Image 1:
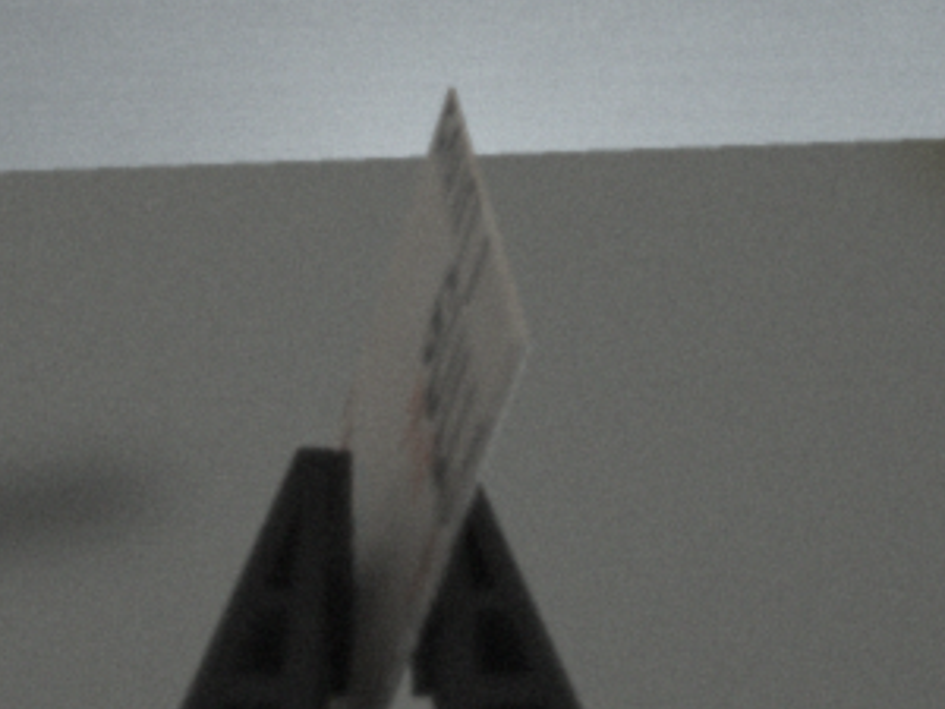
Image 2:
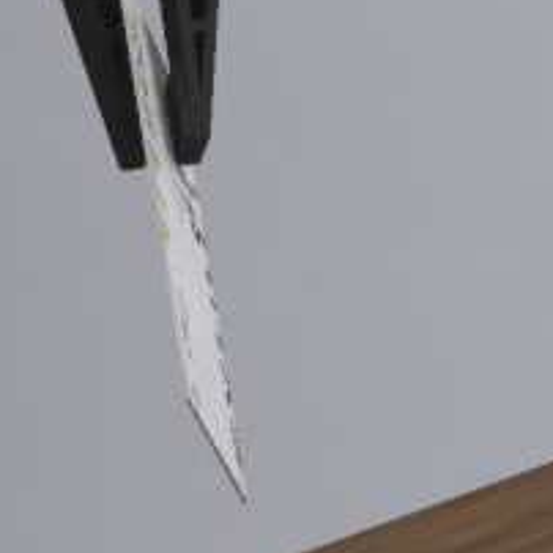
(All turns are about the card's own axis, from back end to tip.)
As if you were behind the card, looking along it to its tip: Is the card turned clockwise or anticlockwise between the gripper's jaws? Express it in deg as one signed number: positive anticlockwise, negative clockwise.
-17

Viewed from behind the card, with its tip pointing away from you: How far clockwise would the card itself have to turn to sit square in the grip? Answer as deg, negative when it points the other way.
-17

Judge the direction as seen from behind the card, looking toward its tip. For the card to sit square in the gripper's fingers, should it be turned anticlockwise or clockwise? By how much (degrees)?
anticlockwise, 17°

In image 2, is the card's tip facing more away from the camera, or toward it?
toward
